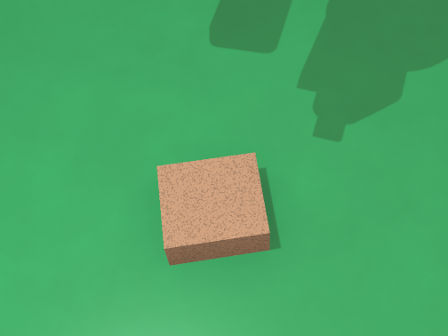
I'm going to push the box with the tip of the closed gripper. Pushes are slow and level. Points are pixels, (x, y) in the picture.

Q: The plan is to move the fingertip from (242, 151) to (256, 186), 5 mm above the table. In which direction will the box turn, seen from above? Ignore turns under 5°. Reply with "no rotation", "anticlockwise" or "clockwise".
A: clockwise
